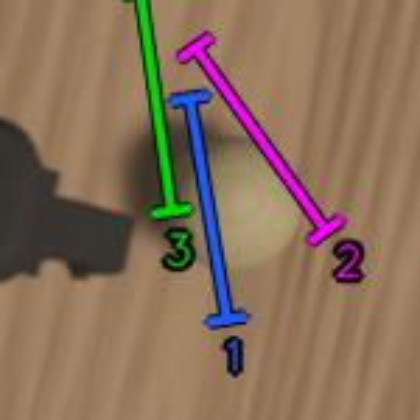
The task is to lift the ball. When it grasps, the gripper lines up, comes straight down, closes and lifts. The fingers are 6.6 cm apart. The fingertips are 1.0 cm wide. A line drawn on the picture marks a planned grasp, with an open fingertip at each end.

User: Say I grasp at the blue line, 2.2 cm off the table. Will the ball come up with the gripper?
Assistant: Yes.
